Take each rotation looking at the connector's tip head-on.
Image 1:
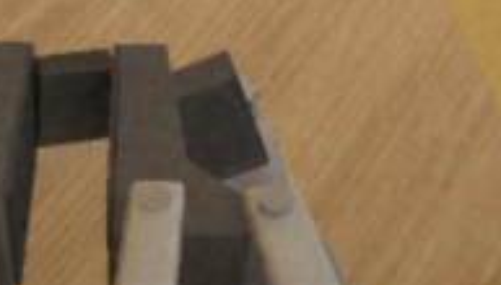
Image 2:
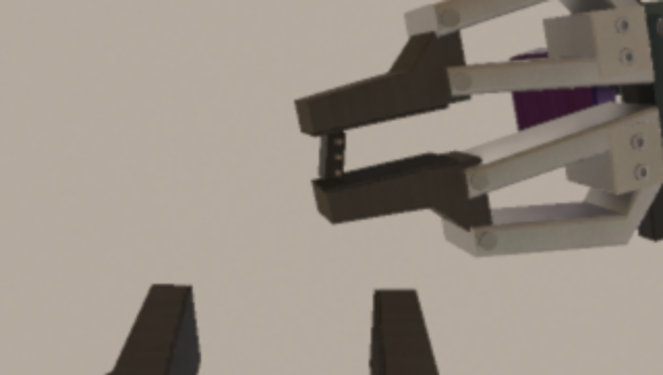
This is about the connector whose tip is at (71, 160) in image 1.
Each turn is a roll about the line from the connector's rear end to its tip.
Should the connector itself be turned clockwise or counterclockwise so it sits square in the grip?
Counterclockwise
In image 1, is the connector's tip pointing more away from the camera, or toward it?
Away
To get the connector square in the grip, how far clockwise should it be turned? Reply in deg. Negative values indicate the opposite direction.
-16
